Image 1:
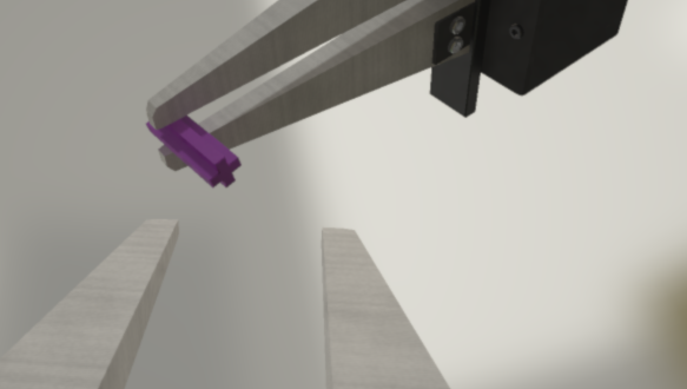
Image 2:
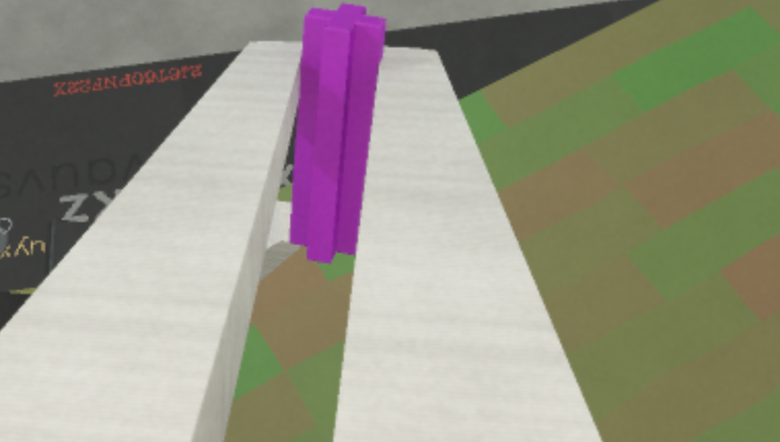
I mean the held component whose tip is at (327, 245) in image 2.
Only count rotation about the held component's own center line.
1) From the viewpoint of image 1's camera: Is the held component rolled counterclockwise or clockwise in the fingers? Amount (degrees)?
counterclockwise, 9°
